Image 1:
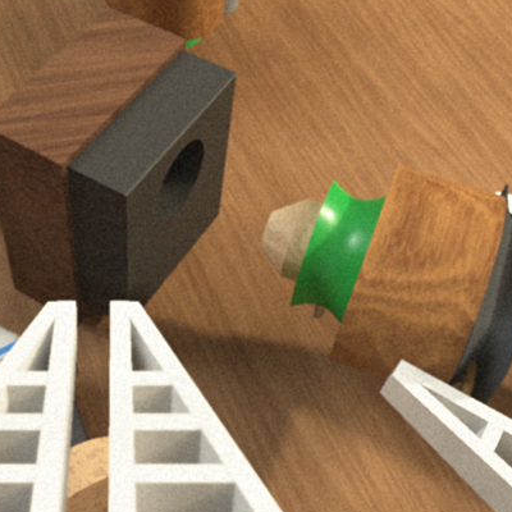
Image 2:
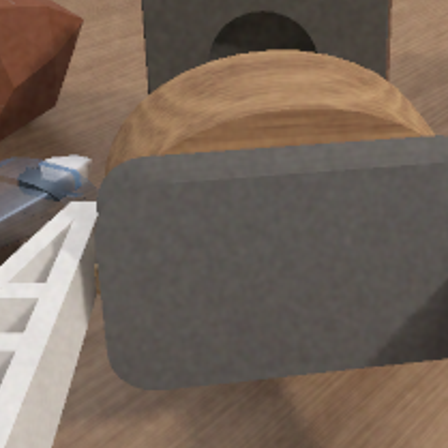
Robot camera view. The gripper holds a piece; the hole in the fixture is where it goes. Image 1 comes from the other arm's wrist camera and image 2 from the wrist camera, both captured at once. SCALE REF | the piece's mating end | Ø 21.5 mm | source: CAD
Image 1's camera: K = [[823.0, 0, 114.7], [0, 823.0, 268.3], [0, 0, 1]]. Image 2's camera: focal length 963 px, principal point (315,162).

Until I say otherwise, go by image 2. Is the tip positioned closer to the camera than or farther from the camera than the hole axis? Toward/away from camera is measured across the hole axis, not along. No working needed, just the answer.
Farther

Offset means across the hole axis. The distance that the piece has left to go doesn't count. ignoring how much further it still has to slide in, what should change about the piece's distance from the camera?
make it closer

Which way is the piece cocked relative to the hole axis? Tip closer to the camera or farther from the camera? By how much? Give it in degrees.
Farther, 2.0 deg

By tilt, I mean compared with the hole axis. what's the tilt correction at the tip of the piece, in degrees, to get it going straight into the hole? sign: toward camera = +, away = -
+2.0°

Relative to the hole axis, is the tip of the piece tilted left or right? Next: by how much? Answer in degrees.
Left, 10.1 deg

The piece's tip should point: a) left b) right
b
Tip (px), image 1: (267,229)
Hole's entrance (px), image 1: (180,180)
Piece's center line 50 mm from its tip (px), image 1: (459,291)
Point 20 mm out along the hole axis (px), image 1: (244,211)
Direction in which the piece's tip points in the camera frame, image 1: [-0.91, -0.32, 0.27]
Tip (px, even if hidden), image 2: (254,118)
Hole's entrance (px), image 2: (263,64)
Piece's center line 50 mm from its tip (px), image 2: (293,239)
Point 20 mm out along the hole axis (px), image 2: (258,96)
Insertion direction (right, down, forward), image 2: [0.00, -0.42, 0.91]
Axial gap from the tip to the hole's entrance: 27.5 mm
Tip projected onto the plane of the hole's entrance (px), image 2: (261,72)
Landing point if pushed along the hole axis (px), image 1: (179,185)
